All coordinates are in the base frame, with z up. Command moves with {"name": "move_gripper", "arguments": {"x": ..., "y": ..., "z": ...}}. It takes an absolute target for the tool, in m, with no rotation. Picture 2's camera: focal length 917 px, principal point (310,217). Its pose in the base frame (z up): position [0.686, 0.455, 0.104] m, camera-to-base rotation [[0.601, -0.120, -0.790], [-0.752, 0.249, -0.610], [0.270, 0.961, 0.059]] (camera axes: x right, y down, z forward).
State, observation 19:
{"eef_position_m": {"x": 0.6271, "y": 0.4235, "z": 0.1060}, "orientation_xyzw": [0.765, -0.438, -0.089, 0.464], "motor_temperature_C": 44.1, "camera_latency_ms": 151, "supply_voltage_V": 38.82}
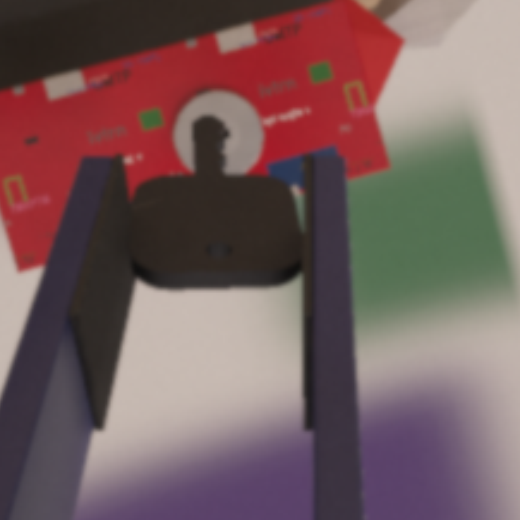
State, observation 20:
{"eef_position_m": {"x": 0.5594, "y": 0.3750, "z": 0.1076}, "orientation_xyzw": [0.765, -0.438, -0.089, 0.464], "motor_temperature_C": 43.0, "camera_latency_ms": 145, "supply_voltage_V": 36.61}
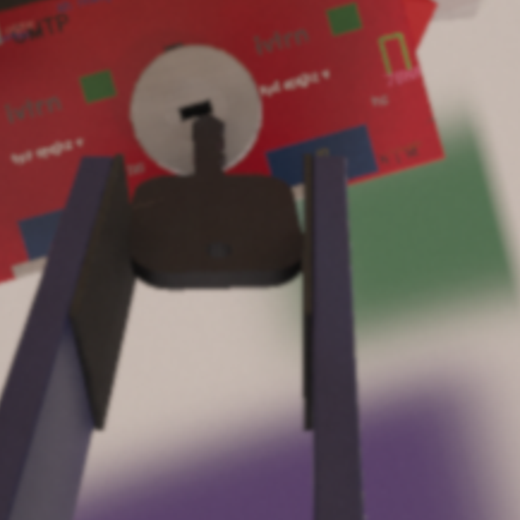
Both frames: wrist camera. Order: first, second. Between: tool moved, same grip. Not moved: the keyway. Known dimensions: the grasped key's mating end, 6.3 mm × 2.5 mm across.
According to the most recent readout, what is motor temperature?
43.0 C

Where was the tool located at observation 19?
{"x": 0.6271, "y": 0.4235, "z": 0.1060}
